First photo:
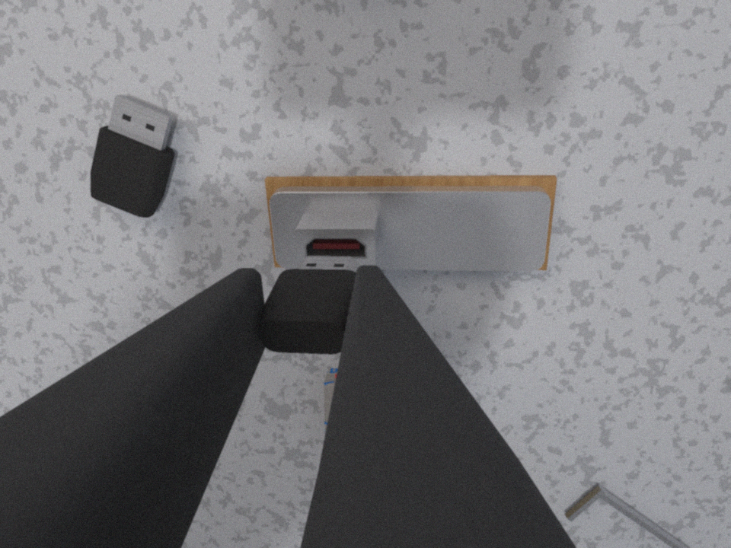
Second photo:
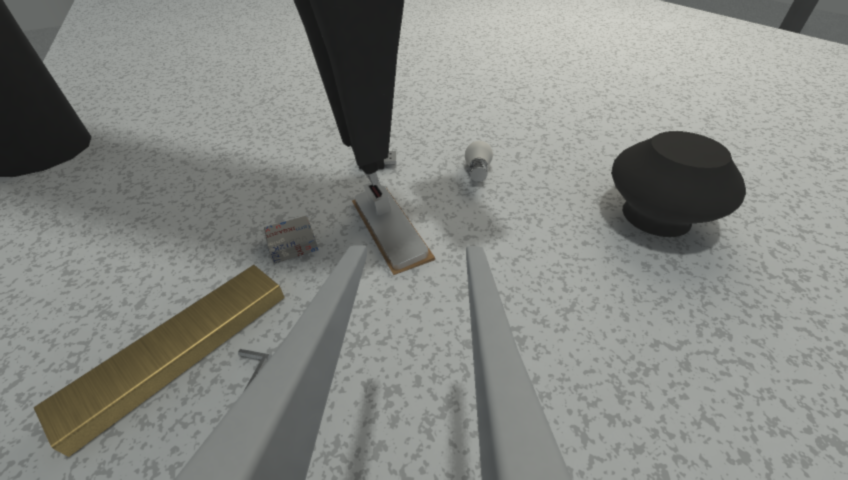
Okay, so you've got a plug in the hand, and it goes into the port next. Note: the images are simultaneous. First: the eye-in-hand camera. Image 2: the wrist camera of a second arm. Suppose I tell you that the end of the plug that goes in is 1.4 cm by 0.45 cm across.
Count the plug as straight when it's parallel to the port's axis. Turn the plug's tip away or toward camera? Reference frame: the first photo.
away
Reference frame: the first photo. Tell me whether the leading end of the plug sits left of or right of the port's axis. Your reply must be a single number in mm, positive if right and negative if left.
0.0
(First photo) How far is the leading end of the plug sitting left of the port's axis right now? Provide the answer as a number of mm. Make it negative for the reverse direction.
0.0
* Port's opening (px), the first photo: (335, 247)
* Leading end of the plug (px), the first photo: (329, 264)
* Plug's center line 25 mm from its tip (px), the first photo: (305, 329)
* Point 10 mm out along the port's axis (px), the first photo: (329, 265)
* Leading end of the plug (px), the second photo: (372, 178)
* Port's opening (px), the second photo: (375, 190)
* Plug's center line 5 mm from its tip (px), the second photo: (370, 171)
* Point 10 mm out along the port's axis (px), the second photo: (372, 177)
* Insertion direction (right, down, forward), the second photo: [0.11, 0.69, 0.71]
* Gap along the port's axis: 9.3 mm
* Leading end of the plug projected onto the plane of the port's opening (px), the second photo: (375, 190)
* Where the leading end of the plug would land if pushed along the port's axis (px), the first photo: (335, 247)
